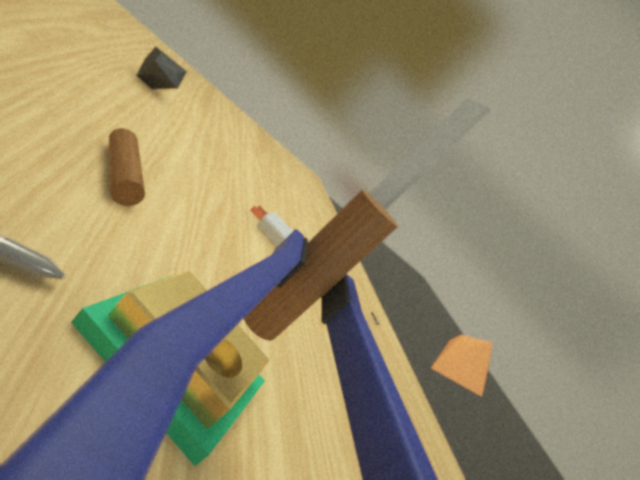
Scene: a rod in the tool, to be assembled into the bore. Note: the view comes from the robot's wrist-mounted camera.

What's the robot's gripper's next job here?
Shift the rod 0.9 mm away from the camera. Then push it straight in.
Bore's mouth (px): (222, 355)
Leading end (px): (259, 321)
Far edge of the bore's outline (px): (233, 345)
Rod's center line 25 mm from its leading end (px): (303, 279)
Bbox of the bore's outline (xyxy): [202, 335, 242, 377]
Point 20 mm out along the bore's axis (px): (254, 325)
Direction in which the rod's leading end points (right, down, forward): [-0.69, 0.67, 0.26]
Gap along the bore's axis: 23.7 mm
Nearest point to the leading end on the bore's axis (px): (260, 320)
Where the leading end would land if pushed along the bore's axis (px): (222, 357)
